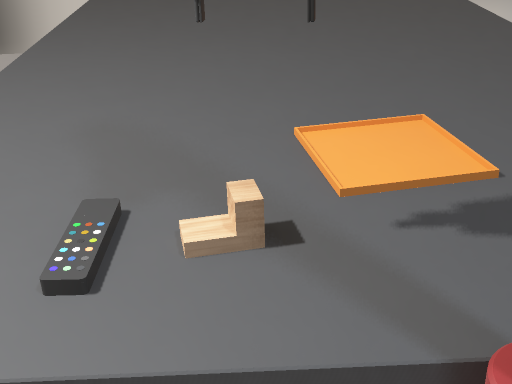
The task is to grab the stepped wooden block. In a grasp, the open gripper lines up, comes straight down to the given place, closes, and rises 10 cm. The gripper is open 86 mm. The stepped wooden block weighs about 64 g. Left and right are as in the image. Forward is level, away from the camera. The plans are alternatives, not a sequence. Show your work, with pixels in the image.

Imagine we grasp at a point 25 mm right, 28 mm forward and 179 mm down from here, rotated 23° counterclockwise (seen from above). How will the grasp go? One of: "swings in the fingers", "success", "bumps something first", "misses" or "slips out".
Open fingertips: [243, 206] and [327, 194]
Their height above the table: 37 mm
Way in: a finger hits the stepped wooden block at [244, 194].
Answer: bumps something first

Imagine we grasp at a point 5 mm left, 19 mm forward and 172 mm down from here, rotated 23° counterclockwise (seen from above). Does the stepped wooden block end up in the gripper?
Open fingertips: [212, 204] and [298, 192]
Their height above the table: 44 mm
Way in: clear.
The fingers overlap it by 8 mm from their tips.
Width at the pads: 27 mm
Once gripped, the pads press on it head-on.
Weight: about 64 g
Center of mass: [231, 222], 15 mm horizontally from the middle of where it's gripped
The pads can hold that.
Answer: Yes.
